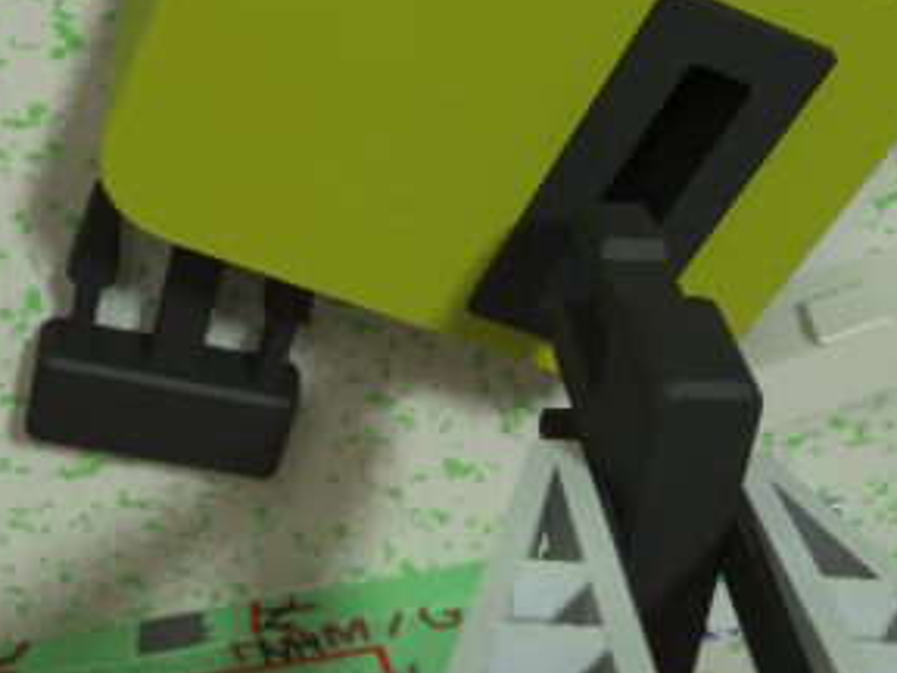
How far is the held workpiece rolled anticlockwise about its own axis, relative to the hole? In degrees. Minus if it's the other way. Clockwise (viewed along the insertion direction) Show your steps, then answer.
Across its leading end, its midline runs from (555, 321) to (621, 323)
Matched to the hole, that would run from (558, 312) to (617, 332)
So it's rolled about 20° anticlockwise
So: +20
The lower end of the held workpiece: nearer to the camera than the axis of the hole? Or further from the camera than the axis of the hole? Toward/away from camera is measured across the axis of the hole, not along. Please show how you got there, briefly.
Leading end at (588, 322), hole at (641, 194)
Gap along the axis ≈ 10.4 mm
Pushed straight in, it lands at (577, 264)
Its miss has a component of 53.8 px further from the camera
Scale that way ≈ 6.97 px/mm
Offset = 53.8 / 6.97 = 7.7 mm
So: Further
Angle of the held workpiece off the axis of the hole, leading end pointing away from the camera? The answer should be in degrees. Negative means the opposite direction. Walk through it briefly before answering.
If it were straight, the held workpiece would be seen about 41° from end-on
It's seen about 34° from end-on
Its back end leans 41 - 34 = 7° nearer to the camera, so its leading end points further from the camera
So: +7
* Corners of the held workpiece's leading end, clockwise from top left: (575, 201), (644, 203), (600, 432), (537, 431)
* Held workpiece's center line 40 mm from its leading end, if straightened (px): (637, 593)
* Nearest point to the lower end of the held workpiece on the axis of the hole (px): (655, 252)
